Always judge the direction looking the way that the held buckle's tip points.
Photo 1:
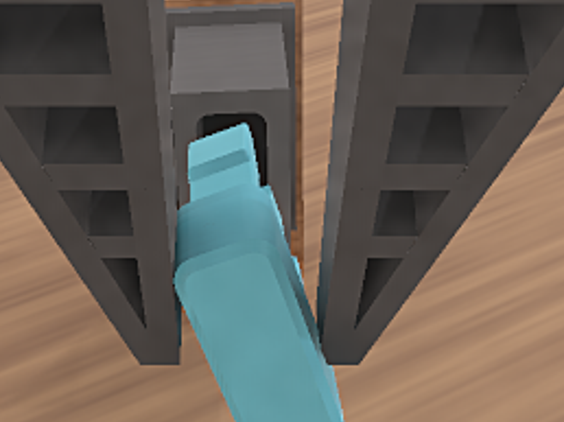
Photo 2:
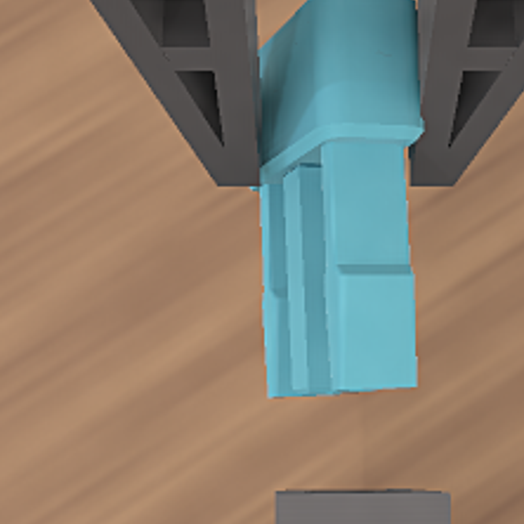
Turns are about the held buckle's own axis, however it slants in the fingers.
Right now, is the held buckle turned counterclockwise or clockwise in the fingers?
counterclockwise
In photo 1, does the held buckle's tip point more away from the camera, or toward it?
away
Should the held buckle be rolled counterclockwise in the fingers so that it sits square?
no
